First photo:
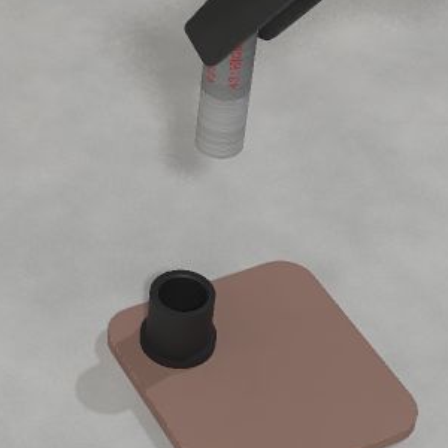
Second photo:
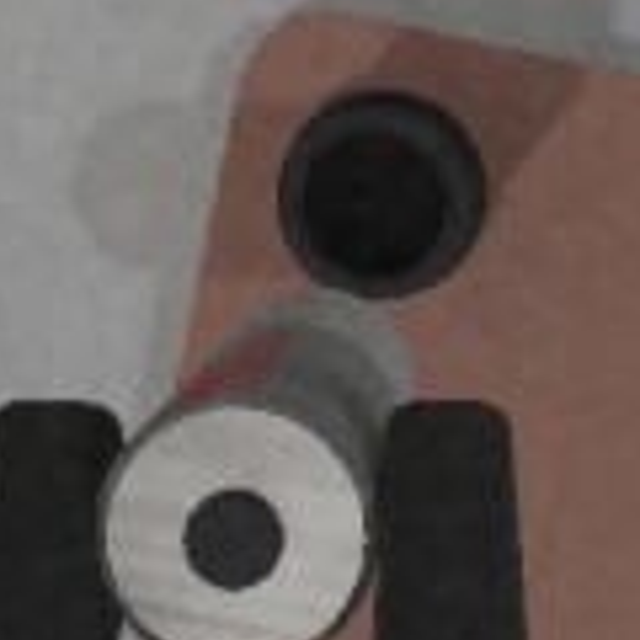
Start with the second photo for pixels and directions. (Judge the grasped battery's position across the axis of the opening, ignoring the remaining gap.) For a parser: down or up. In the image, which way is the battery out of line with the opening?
down
